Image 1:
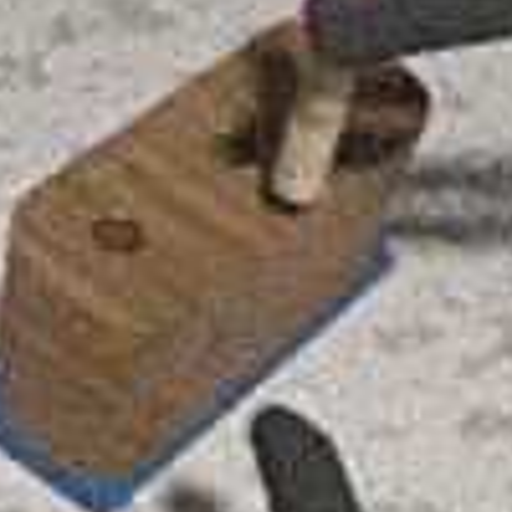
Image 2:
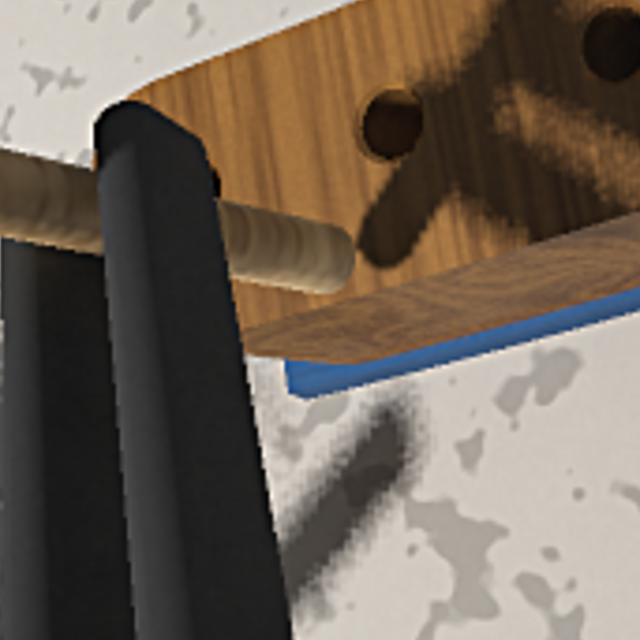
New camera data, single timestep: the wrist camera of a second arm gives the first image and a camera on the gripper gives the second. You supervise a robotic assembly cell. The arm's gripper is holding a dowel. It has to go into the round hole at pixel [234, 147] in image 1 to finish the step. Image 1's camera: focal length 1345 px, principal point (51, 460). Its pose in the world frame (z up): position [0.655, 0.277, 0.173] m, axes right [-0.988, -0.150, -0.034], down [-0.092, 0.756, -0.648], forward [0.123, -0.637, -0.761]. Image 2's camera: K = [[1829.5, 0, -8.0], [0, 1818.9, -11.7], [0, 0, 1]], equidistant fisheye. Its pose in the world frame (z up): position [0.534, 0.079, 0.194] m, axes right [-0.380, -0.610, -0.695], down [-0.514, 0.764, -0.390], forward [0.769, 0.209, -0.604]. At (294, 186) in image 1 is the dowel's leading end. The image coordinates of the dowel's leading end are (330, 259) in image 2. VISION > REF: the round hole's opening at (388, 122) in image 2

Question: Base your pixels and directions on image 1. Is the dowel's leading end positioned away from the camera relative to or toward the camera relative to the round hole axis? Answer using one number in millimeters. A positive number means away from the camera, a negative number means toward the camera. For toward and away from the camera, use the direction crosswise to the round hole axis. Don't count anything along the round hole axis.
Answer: -11.4
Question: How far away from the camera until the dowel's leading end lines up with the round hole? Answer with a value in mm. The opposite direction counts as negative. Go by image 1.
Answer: 11.4
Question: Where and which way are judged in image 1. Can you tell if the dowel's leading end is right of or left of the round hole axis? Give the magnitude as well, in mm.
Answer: 10.4 mm right
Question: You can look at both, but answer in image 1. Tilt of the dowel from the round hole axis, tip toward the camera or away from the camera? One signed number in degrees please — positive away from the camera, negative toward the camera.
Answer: 1
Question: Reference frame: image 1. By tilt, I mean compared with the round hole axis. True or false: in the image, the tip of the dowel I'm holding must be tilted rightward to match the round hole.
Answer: False
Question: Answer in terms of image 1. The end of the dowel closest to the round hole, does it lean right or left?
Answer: It leans right.
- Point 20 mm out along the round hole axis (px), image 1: (265, 44)
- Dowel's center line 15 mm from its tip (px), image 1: (319, 108)
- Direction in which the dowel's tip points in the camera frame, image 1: [-0.07, 0.53, 0.84]
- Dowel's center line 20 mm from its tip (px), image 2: (208, 235)
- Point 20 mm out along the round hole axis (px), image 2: (281, 90)
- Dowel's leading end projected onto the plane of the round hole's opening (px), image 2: (365, 266)
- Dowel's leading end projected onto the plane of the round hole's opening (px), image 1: (283, 218)
